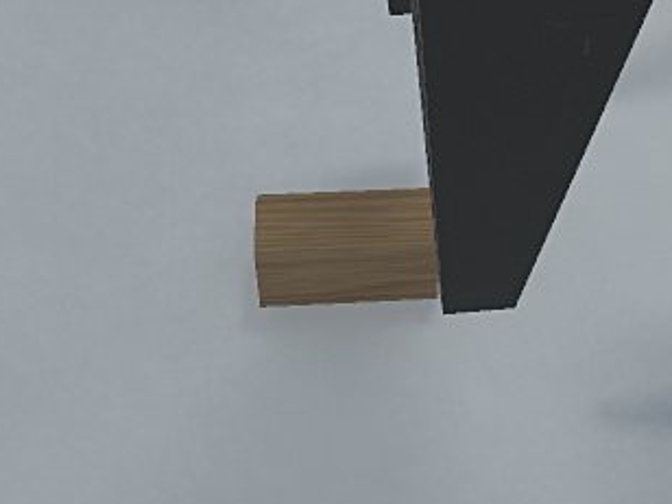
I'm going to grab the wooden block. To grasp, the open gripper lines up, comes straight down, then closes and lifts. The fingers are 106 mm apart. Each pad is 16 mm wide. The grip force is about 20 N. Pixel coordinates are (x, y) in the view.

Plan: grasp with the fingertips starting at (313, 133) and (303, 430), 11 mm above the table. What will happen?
It's held firmly, and lifts cleanly.
